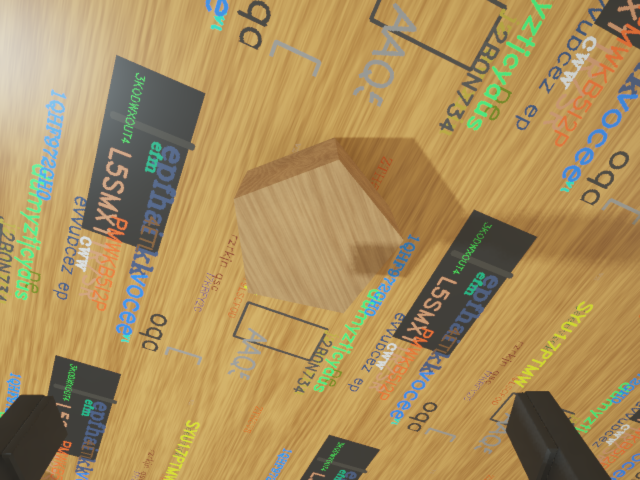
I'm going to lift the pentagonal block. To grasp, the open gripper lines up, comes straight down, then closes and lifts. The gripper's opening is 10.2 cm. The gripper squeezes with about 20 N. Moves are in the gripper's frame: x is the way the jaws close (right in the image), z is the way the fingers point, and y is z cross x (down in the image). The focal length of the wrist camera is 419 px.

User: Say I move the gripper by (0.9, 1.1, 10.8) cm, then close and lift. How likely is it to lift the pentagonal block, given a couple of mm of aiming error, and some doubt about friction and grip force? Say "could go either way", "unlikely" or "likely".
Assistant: likely

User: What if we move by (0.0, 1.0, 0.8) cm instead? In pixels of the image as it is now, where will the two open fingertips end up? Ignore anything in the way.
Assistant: (90, 417) and (488, 414)
